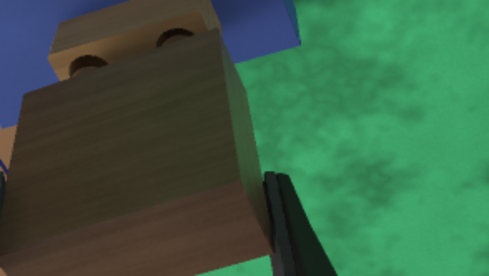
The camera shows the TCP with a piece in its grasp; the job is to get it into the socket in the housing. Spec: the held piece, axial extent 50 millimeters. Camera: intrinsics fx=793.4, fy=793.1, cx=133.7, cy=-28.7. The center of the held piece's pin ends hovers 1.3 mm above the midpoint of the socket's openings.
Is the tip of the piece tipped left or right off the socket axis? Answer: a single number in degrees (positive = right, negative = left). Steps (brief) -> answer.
Tip at (134, 65)
30 mm back along its center line: (134, 166)
If it were straight, that would be at (118, 165)
The difference has a component of 15.2 px right
At about 5.6 px/mm, that's 15.2 / 5.6 = 2.7 mm
Its back end leans asin(2.7 / 30) = 5° that way, so its tip points left
So: -5
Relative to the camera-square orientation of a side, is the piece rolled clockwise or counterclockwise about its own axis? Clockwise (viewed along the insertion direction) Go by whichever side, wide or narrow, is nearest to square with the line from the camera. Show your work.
Across its tip, its midline runs from (73, 86) to (198, 43)
Square to the camera, that would run from (67, 65) to (202, 66)
So it's rolled about 23° counterclockwise
So: counterclockwise
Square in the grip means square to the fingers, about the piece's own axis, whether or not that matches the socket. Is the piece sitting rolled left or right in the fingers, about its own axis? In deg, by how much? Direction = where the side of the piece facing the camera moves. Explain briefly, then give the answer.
Across its tip, its midline runs from (73, 86) to (198, 43)
Square in the fingers, that would run from (67, 65) to (202, 65)
So it's rolled about 23° left
So: 23 deg left
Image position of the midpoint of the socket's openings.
(133, 60)
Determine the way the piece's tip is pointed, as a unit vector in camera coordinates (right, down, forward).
[0.01, -0.50, 0.87]
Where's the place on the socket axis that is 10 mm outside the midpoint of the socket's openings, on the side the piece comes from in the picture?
(129, 89)
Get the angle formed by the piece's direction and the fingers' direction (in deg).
1
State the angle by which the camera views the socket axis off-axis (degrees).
36
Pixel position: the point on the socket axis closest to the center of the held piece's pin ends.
(133, 63)
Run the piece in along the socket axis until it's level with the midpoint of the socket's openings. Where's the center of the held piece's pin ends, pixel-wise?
(135, 62)
